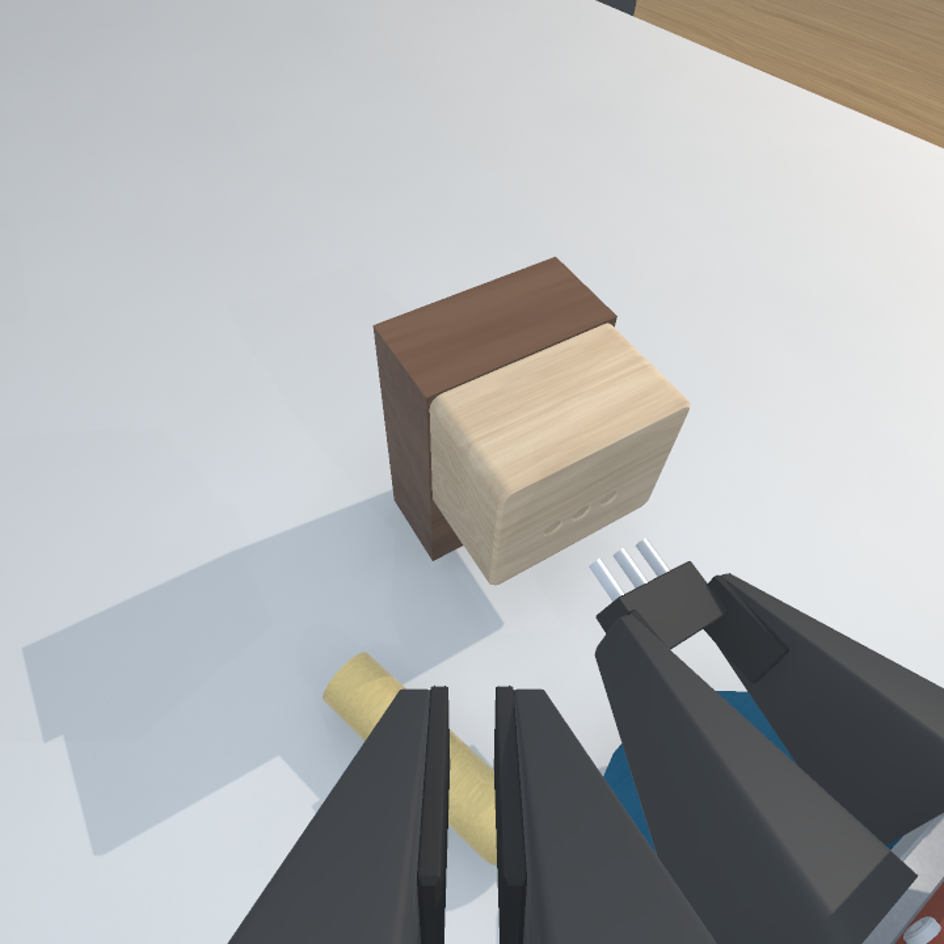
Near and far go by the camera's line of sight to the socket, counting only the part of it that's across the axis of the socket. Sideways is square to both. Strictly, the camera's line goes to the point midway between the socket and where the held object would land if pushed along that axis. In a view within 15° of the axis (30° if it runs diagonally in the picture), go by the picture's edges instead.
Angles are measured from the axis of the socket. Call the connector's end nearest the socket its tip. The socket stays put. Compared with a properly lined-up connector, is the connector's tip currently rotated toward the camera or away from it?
The tip is rotated 7° toward the camera.
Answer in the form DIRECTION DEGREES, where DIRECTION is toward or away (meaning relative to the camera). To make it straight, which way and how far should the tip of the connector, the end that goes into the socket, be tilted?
away 7
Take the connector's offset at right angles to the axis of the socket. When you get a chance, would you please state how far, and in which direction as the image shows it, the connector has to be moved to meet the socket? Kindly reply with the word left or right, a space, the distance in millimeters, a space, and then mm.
left 1 mm
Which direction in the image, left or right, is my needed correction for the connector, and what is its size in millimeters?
Left, 1 mm
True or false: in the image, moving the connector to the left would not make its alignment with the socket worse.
True
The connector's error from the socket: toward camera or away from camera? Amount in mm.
Toward camera, 2 mm.
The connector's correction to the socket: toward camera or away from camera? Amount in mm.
Away from camera, 2 mm.
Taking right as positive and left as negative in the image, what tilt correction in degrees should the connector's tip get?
-4°
